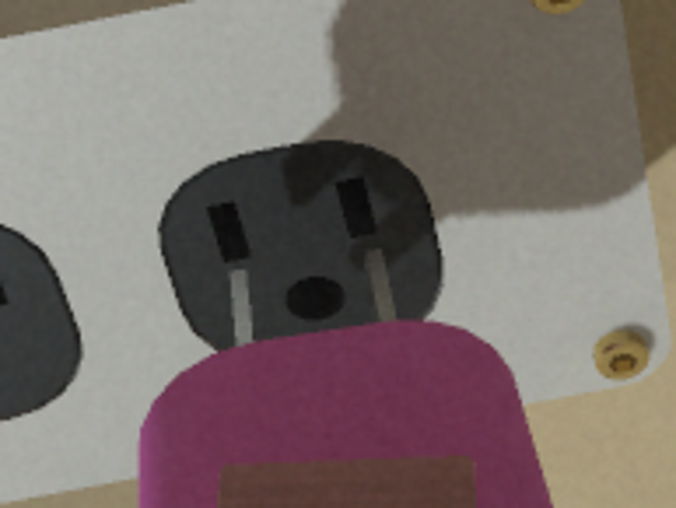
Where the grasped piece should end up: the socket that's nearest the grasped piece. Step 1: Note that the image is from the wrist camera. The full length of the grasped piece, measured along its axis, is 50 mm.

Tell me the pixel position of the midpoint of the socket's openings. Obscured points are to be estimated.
[303, 257]
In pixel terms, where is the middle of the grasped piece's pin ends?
[312, 328]
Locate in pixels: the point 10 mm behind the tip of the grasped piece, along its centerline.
[324, 407]
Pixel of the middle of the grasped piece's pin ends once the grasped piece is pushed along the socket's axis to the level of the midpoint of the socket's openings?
[309, 262]
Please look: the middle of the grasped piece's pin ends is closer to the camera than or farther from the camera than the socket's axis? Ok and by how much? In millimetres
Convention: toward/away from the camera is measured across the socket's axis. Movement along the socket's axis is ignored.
Farther, 0.7 mm
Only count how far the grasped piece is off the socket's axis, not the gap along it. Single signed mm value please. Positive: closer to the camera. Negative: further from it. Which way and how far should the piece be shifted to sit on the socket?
0.7
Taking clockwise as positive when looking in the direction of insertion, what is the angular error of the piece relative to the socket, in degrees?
8°
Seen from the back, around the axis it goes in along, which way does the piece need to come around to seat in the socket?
Counterclockwise
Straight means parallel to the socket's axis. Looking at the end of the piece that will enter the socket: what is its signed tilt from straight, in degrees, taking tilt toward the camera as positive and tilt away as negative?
-7°
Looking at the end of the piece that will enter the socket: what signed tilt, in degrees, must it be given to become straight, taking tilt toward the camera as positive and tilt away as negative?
7°
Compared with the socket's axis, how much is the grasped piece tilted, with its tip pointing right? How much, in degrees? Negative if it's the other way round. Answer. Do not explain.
-4
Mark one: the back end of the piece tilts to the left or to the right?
right
